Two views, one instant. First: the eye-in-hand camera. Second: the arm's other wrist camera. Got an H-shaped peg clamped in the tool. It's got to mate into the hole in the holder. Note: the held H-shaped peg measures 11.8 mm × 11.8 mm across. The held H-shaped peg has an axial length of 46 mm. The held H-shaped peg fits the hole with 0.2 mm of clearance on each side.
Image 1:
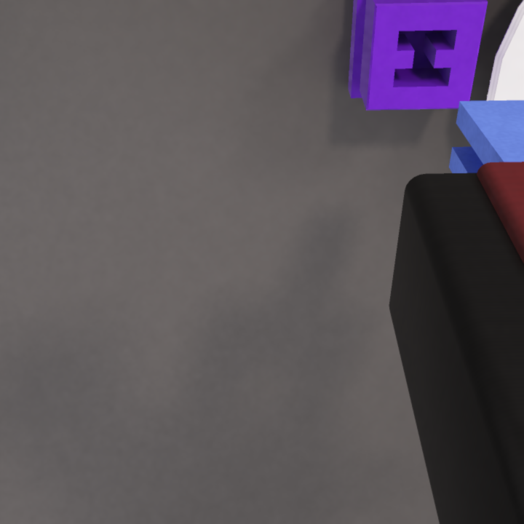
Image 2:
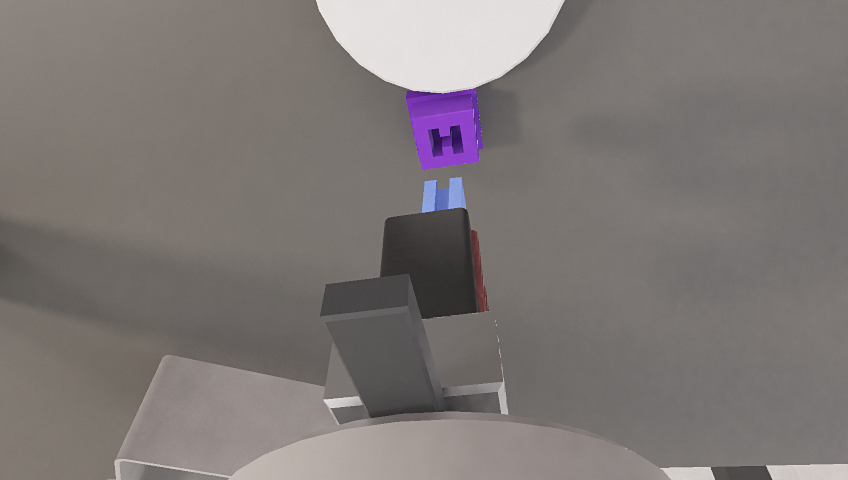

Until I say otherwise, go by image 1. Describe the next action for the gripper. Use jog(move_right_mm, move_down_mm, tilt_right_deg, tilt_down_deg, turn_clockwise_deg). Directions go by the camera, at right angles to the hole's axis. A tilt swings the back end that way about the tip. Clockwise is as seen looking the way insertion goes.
jog(-3.3, 0.0, 0, 2, 0)
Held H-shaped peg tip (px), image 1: (488, 132)
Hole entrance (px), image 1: (424, 59)
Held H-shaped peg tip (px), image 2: (445, 192)
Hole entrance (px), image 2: (446, 141)
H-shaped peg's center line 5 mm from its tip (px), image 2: (445, 201)
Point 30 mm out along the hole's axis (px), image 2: (446, 187)
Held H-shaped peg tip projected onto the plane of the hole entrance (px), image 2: (445, 134)
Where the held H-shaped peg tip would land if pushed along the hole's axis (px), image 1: (439, 59)

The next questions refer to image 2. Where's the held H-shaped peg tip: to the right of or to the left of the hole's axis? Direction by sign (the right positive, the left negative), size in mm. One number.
0
